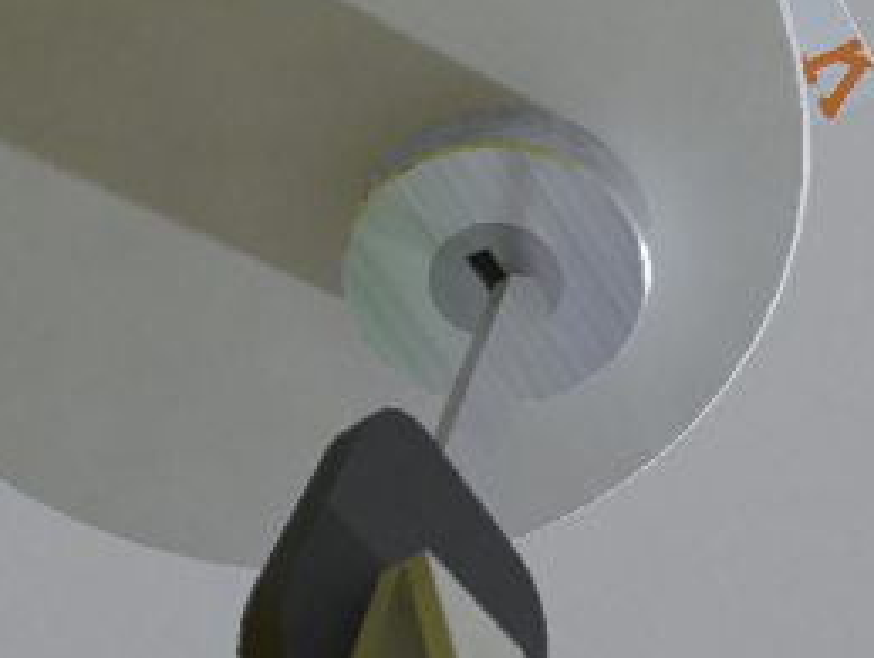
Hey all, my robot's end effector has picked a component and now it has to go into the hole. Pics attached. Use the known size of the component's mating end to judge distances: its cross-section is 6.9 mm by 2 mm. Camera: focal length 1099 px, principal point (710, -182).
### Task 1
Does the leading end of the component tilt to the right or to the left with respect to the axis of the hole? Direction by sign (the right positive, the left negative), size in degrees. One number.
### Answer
5

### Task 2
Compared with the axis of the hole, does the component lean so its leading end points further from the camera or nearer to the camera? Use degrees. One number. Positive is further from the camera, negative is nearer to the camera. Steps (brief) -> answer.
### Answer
If it were straight, the component would be seen about 38° from end-on
It's seen about 33° from end-on
Its rear end leans 38 - 33 = 5° nearer to the camera, so its leading end points further from the camera
=> 5

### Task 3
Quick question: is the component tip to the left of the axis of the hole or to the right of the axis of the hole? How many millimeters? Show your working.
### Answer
Leading end at (530, 290), hole at (496, 281)
Gap along the axis ≈ 0.3 mm
Pushed straight in, it lands at (530, 288)
Its miss has a component of 35.0 px to the right
Scale that way ≈ 10.55 px/mm
Offset = 35.0 / 10.55 = 3.3 mm
=> right, 3.3 mm

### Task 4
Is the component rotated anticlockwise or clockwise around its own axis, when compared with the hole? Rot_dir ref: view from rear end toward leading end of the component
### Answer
anticlockwise
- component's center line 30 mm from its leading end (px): (445, 538)
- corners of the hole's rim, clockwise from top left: (464, 257), (487, 246), (527, 305), (504, 316)
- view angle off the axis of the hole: 38°
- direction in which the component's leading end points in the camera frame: [0.03, -0.14, 0.99]
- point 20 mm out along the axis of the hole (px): (456, 451)
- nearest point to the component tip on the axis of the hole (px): (495, 283)
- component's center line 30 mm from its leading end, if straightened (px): (475, 581)
